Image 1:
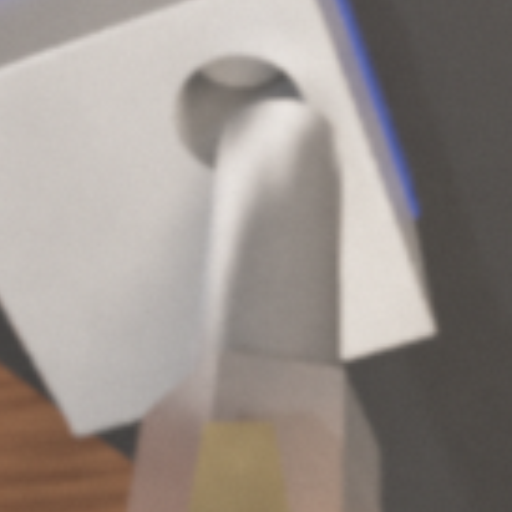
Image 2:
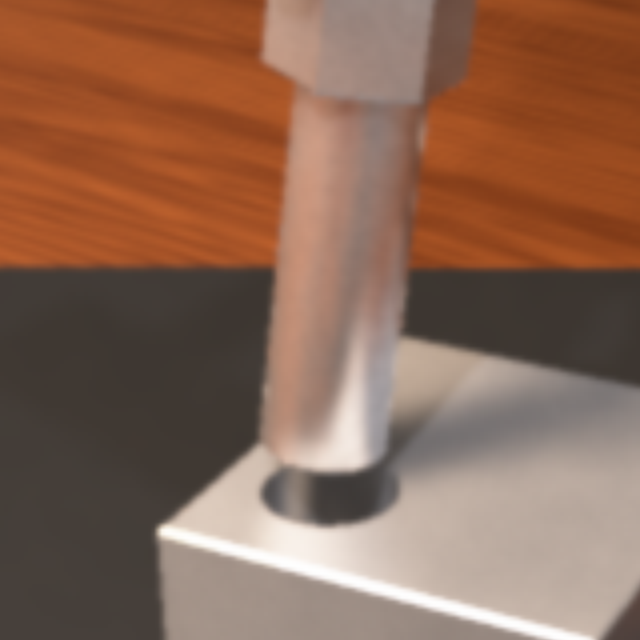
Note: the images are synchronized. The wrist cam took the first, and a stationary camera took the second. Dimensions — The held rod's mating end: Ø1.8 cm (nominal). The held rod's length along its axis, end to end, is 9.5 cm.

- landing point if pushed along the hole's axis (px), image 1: [280, 139]
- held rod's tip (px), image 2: [322, 446]
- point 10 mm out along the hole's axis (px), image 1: [239, 147]
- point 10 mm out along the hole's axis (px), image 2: [328, 428]
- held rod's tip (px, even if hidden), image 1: [281, 149]
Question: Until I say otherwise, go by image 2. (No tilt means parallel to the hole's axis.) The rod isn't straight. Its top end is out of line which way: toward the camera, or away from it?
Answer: away
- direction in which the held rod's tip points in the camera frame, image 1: [0.06, -0.65, 0.76]
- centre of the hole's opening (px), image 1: [240, 115]
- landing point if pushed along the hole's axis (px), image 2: [323, 465]
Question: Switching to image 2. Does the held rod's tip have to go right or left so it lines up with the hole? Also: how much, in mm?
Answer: right, 0.9 mm
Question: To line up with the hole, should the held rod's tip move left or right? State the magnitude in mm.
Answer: right, 0.9 mm
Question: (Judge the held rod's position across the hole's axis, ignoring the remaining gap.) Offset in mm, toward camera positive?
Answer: -7.1 mm
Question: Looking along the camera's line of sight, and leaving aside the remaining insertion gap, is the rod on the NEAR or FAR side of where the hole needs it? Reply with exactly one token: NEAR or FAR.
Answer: FAR
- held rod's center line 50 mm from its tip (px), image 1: [264, 394]
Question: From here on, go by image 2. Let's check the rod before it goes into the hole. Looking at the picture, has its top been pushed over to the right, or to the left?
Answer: Right
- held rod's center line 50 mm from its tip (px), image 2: [360, 112]
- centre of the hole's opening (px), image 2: [330, 490]
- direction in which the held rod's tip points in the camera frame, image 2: [-0.12, 0.91, 0.39]
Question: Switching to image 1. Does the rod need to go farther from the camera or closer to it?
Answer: Closer to the camera, by 3.9 mm.
